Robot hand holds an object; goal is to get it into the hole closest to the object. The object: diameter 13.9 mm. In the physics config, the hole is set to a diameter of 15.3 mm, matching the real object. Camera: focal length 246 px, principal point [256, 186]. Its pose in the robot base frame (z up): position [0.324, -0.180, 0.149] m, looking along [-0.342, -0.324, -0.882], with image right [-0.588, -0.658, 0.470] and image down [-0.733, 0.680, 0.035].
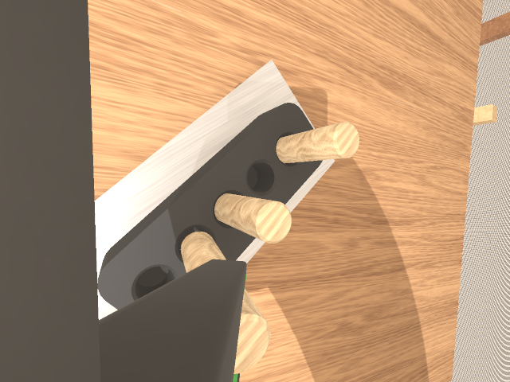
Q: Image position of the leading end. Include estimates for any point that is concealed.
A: [197, 246]
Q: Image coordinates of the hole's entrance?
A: [196, 245]
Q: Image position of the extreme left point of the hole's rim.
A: [177, 247]
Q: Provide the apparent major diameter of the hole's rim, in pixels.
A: 38
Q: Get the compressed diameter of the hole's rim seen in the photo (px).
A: 33
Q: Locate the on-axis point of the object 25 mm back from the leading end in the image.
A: [210, 274]
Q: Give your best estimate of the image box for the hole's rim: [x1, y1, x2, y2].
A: [177, 227, 213, 263]
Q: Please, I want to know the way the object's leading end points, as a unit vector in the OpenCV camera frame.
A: [-0.39, -0.15, 0.91]
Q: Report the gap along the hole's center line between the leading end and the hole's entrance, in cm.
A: 0.2
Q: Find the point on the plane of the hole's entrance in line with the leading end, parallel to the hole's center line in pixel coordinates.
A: [196, 245]
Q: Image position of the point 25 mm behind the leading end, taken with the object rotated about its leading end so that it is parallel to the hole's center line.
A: [217, 265]
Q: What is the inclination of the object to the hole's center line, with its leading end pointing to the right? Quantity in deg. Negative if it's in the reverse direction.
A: 5
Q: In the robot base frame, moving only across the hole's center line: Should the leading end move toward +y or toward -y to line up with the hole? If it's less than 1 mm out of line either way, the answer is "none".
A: none
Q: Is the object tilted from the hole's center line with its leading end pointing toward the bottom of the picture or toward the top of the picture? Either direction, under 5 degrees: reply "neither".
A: up
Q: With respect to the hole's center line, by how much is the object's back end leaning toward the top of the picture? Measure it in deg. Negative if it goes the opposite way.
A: -7
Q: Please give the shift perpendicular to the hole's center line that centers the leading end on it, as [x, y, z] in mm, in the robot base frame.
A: [0.0, 0.0, 0.0]
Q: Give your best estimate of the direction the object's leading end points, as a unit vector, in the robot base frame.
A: [0.03, -0.14, -0.99]
